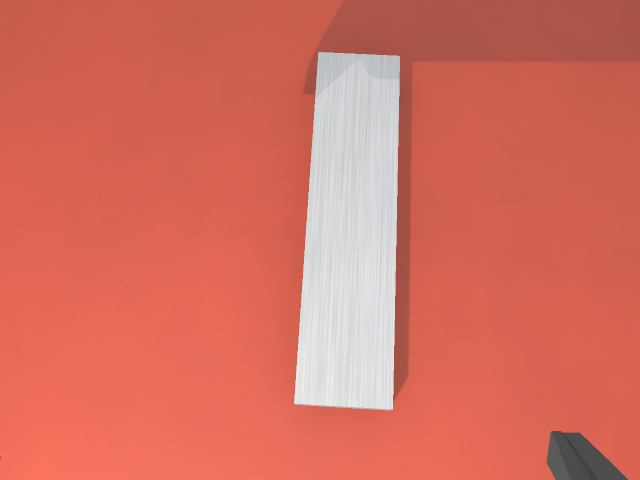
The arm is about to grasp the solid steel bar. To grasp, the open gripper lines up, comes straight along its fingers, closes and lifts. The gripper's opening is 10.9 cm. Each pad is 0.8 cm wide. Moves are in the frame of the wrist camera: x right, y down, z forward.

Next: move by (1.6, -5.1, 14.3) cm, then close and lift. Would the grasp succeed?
Yes.

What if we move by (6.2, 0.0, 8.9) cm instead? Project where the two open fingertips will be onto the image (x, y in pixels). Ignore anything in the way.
(313, 355) and (625, 356)
